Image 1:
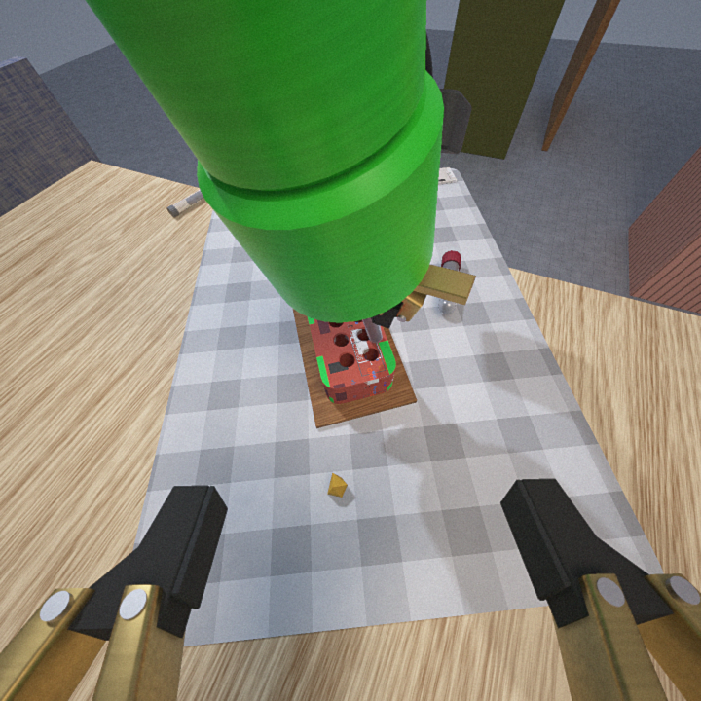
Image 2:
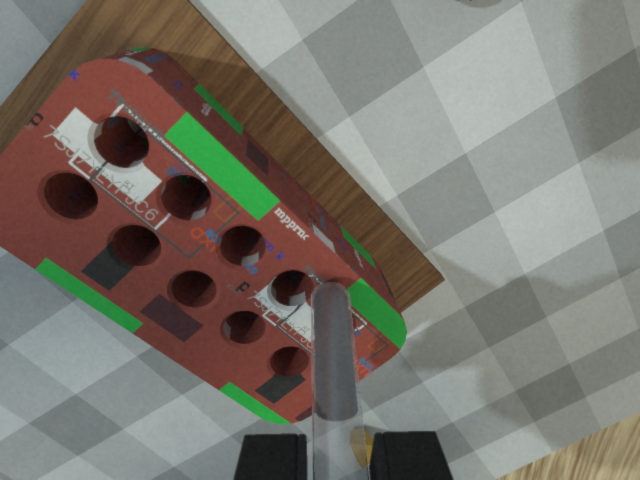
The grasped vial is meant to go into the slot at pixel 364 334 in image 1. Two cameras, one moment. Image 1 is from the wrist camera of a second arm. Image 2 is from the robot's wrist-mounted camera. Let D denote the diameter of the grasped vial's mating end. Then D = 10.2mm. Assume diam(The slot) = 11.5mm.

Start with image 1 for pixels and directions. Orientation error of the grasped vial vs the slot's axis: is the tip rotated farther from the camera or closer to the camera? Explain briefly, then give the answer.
Tip at (375, 337)
30 mm back along its center line: (370, 319)
If it were straight, that would be at (377, 312)
The difference has a component of 5.9 px closer to the camera
At about 1.21 px/mm, that's 5.9 / 1.21 = 4.9 mm
Its rear end leans asin(4.9 / 30) = 9° that way, so its tip points farther from the camera
Final answer: Farther
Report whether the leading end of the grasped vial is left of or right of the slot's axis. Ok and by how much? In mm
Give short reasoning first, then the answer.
Tip at (375, 337), slot at (364, 334)
Gap along the axis ≈ 2.3 mm
Pushed straight in, it lands at (375, 339)
Its miss has a component of 11.6 px right
Scale that way ≈ 1.31 px/mm
Offset = 11.6 / 1.31 = 8.9 mm
Final answer: Right, 8.9 mm
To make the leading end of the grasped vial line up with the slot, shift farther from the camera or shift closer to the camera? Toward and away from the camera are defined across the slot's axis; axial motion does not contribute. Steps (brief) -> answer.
Image 1: tip at (375, 337), slot at (364, 334)
Image 2: tip at (330, 294), slot at (292, 290)
Let g be the gap along the axis, d the offset away from image 1's camera, and s the offset to the right in image 1
s ≈ 8.8 mm
In image 1 it looks -2.5 mm out along the axis: 0.56 g + 0.83 d - 0.03 s = -2.5
In image 2 it looks 1.9 mm out along the axis: 0.56 g - 0.77 d - 0.31 s = 1.9
Solving: g = 2.4 mm, d = -4.3 mm
Final answer: Farther
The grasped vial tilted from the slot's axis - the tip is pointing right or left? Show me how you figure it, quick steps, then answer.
Tip at (375, 337)
30 mm back along its center line: (370, 319)
If it were straight, that would be at (377, 312)
The difference has a component of 7.1 px left
At about 1.51 px/mm, that's 7.1 / 1.51 = 4.7 mm
Its rear end leans asin(4.7 / 30) = 9° that way, so its tip points right
Final answer: Right
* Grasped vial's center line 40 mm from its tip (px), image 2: (339, 446)
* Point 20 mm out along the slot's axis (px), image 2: (296, 340)
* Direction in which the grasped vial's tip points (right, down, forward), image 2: [-0.02, -0.63, 0.77]
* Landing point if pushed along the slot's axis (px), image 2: (329, 289)
